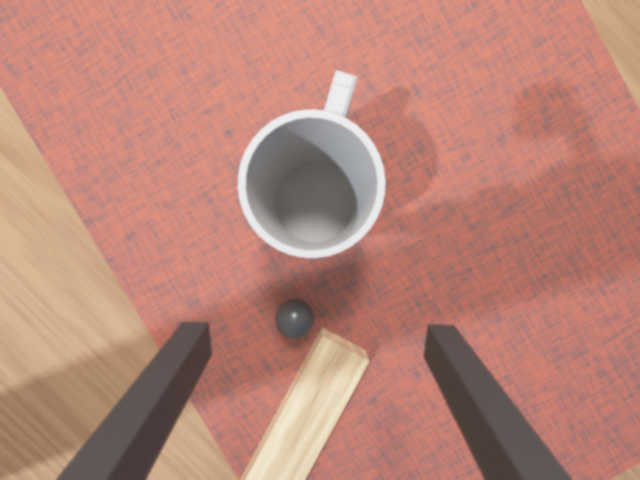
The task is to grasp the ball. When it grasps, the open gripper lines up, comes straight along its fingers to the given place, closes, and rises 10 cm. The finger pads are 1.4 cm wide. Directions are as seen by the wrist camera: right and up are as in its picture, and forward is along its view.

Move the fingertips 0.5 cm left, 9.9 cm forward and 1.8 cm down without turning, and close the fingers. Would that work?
No.

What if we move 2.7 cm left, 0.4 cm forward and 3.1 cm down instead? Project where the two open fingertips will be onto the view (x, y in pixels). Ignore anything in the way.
(145, 410) and (351, 412)

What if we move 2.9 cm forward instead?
(233, 316) and (403, 318)

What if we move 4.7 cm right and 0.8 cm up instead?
(334, 315) and (546, 317)

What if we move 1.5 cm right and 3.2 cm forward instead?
(266, 314) and (431, 316)
